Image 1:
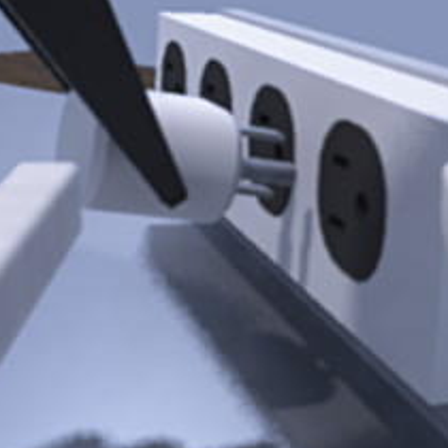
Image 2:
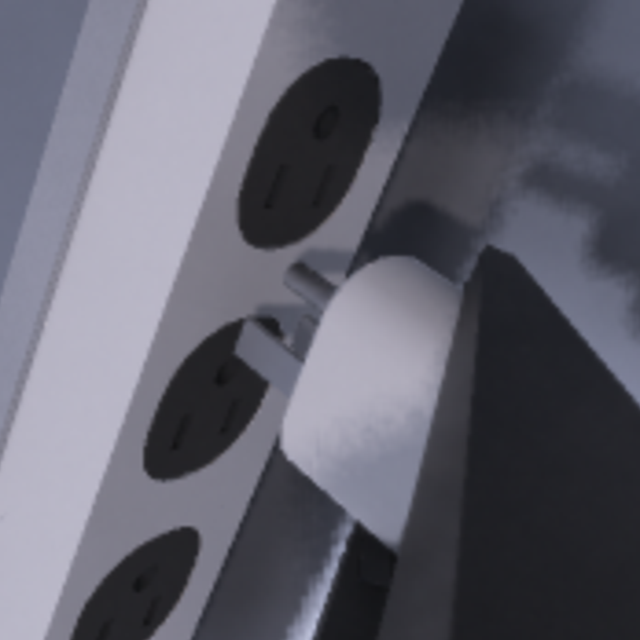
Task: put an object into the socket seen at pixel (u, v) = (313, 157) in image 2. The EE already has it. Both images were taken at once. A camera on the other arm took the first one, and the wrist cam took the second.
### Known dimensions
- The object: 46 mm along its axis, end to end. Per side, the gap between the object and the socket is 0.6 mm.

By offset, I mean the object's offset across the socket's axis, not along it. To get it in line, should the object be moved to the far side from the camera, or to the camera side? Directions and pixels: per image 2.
To the camera side, 8.3 mm.

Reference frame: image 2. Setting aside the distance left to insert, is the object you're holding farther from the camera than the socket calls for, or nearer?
Farther

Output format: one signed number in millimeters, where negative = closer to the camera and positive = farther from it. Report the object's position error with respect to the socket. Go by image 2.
8.3

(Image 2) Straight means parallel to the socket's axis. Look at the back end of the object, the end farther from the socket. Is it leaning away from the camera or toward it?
Toward it

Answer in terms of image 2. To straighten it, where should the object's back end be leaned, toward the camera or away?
It should be leaned away from the camera.

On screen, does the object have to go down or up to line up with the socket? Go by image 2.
Up

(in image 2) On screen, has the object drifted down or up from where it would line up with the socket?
Down

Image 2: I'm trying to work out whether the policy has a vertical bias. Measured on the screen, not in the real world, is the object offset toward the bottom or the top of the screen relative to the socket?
Bottom
